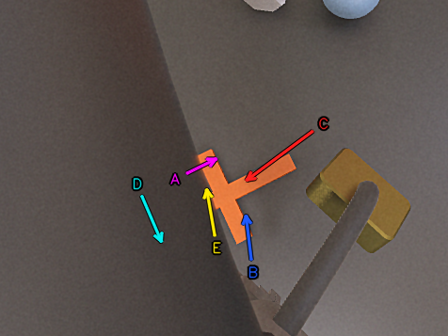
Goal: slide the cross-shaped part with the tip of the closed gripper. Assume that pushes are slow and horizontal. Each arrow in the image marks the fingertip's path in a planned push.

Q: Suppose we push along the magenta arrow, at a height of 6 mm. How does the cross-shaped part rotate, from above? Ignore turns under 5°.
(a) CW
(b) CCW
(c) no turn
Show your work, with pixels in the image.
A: The push goes from [187, 173] to [215, 159].
In the image, it goes mostly right.
The center of mass is at [224, 195].
The push's line passes above the center of mass.
Pushing right, above the center of mass, turns it clockwise.
Answer: a
